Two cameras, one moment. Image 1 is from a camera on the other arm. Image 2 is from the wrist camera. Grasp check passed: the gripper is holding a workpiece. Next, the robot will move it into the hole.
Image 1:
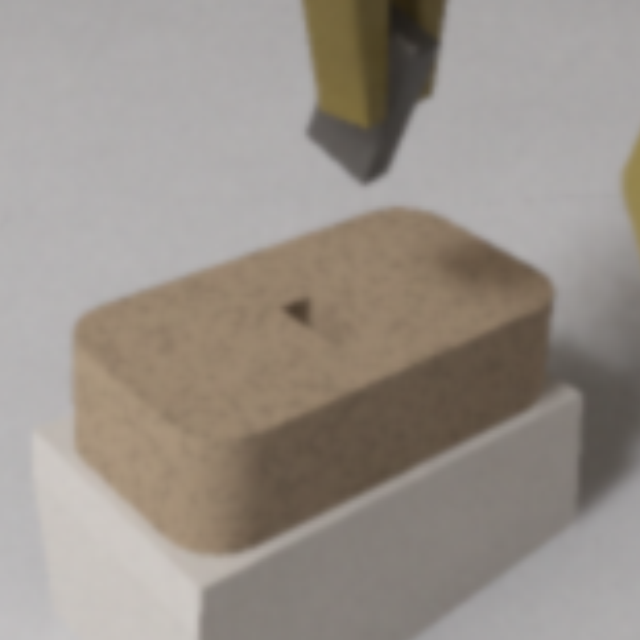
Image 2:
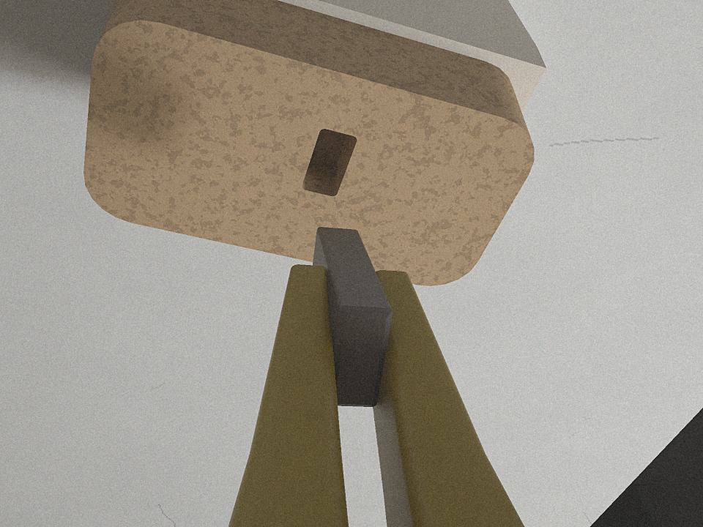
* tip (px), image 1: (345, 156)
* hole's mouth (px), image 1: (322, 320)
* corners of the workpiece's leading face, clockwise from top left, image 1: (307, 138), (328, 127), (382, 175), (361, 186)
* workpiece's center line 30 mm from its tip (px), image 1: (397, 21)
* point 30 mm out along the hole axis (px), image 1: (332, 169)
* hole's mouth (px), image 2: (328, 163)
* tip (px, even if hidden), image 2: (332, 267)
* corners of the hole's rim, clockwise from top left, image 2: (321, 127), (358, 137), (335, 197), (300, 188)
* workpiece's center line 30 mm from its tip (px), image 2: (359, 360)
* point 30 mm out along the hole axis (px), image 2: (327, 265)
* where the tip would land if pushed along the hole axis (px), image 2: (332, 151)
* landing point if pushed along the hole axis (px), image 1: (333, 327)
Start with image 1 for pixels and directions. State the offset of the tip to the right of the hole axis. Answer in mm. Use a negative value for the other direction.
+2.0
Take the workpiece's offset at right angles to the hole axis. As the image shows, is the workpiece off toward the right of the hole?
Yes
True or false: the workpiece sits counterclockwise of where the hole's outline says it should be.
True.
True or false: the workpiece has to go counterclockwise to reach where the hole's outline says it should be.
False.
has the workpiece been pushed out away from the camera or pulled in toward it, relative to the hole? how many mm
pulled in toward the camera, 2.2 mm
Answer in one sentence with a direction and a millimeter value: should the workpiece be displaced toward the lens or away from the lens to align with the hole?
It should be displaced 2.2 mm away from the lens.
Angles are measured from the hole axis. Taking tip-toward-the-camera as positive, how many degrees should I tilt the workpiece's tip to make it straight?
17 degrees
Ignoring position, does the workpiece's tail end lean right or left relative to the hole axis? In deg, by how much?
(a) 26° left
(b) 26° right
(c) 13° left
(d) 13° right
d
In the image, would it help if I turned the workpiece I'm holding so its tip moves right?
Yes
